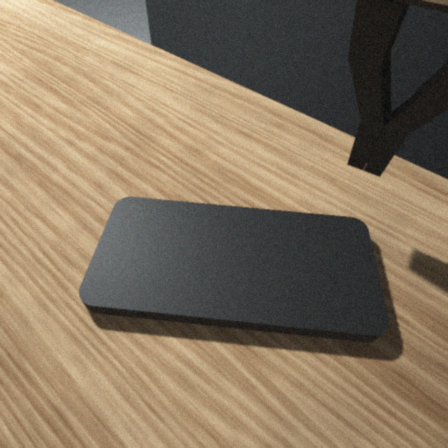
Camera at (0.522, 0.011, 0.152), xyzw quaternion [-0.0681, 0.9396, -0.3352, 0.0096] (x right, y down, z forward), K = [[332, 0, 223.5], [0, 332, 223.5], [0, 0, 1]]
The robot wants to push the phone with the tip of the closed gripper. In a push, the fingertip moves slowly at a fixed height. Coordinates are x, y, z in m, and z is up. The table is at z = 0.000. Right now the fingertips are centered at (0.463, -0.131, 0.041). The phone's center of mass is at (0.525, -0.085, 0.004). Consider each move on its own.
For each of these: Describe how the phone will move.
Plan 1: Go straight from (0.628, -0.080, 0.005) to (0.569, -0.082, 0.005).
It slides along with almost no turn.
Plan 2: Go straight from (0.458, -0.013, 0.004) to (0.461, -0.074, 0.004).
It slides, and turns counterclockwise by about 15° (seen from above).
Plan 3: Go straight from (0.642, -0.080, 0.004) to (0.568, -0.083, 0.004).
It slides along with almost no turn.
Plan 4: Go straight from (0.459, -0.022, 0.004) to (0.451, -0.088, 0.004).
It slides, and turns counterclockwise by about 25° (seen from above).
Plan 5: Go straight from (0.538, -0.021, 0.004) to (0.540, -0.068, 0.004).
It slides, and turns clockwise by about 15° (seen from above).
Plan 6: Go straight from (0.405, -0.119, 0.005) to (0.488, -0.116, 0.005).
It slides, and turns counterclockwise by about 10° (seen from above).
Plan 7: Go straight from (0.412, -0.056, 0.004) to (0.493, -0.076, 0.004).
It slides along with almost no turn.
